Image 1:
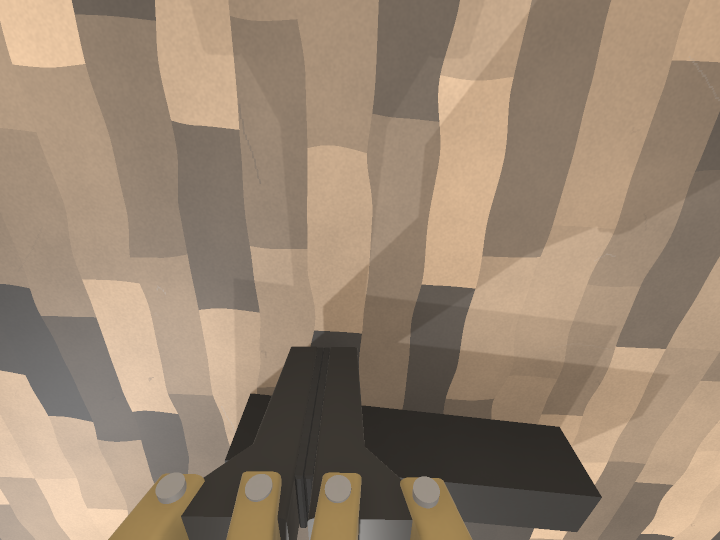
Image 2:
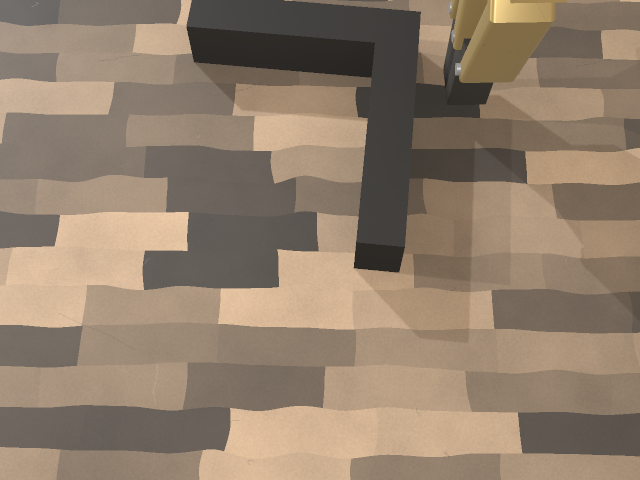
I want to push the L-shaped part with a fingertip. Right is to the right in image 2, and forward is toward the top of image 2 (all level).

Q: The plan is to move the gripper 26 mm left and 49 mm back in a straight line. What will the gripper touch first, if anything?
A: The L-shaped part
